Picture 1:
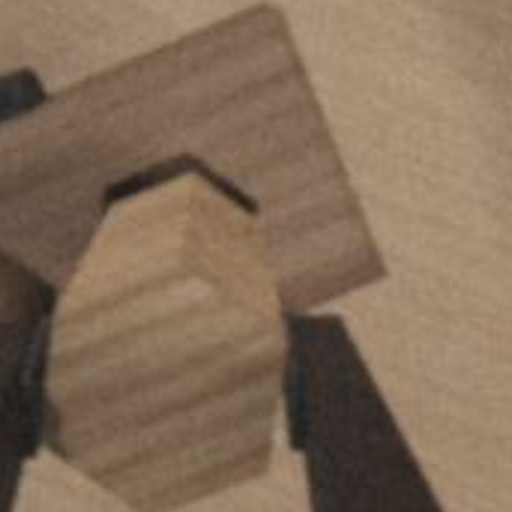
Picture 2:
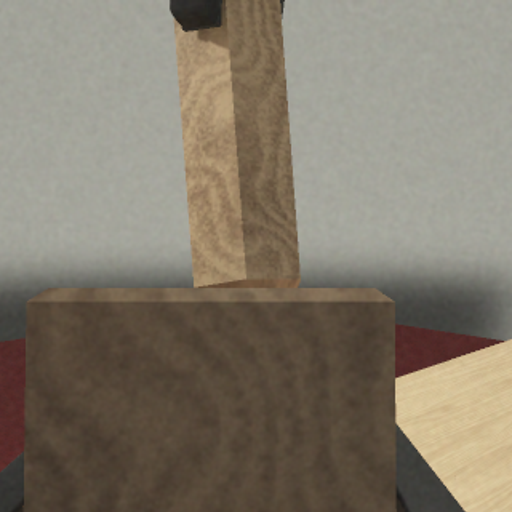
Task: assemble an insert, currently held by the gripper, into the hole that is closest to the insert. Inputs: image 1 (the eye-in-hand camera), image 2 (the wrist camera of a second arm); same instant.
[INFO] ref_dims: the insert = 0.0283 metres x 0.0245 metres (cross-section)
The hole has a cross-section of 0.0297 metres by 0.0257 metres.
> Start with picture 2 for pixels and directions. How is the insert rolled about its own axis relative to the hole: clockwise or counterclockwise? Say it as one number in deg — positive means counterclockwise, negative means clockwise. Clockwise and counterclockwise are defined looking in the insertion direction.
-0.6
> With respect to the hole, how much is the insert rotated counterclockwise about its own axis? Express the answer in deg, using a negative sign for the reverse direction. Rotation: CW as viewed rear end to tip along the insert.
-0.6
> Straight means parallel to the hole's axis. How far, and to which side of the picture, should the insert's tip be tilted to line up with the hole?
4.3° to the left
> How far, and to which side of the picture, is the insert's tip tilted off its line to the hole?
4.3° to the right
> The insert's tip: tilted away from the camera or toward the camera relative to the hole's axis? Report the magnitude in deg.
away, 2.7°
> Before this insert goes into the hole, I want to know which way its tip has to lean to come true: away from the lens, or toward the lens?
Toward the lens
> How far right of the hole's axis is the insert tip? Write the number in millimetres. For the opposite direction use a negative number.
0
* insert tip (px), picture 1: (181, 259)
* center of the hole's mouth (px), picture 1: (177, 238)
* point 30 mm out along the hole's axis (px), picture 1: (186, 287)
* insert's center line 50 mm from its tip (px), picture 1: (169, 344)
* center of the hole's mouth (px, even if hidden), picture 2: (246, 338)
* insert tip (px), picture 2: (248, 287)
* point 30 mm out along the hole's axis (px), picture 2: (246, 214)
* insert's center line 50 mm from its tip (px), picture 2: (232, 78)
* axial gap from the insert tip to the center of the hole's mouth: 12 mm
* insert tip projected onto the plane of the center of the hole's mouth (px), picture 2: (248, 338)
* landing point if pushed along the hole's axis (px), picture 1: (178, 241)
